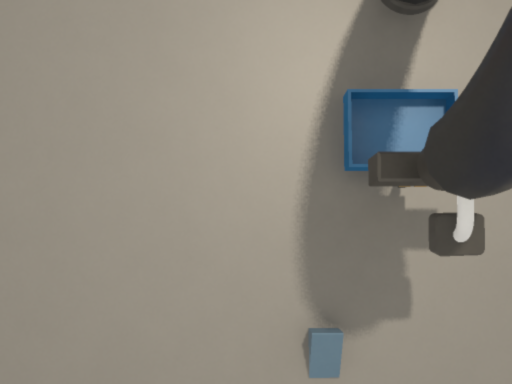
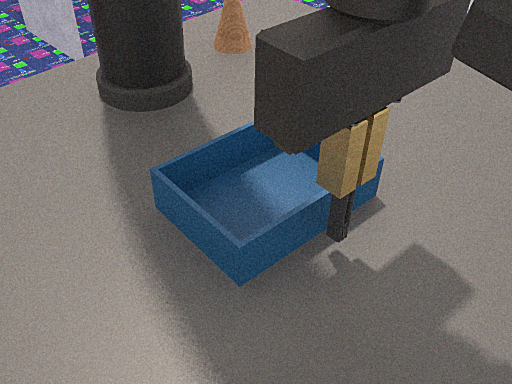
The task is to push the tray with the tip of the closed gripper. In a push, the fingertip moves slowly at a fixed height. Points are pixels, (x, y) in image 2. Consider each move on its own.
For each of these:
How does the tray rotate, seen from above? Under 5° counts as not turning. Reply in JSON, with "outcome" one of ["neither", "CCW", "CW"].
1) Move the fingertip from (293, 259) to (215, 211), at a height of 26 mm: {"outcome": "CW"}
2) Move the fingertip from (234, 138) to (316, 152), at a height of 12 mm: {"outcome": "CW"}
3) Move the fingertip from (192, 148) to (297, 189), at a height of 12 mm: {"outcome": "CW"}
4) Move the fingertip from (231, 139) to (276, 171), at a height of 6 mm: {"outcome": "CW"}
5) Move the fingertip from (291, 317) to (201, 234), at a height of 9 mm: {"outcome": "CW"}
